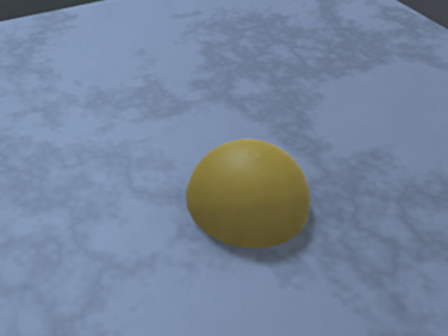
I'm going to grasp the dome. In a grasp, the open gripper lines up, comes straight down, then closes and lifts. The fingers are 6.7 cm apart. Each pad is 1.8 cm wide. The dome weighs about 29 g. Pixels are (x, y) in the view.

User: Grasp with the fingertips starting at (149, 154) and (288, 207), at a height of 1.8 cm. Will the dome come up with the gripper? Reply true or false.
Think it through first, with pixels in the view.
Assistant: Way in: clear.
The fingers overlap it by 1.0 cm from their tips.
They meet a corner or a slope.
That's too steep for friction to hold.
Answer: false
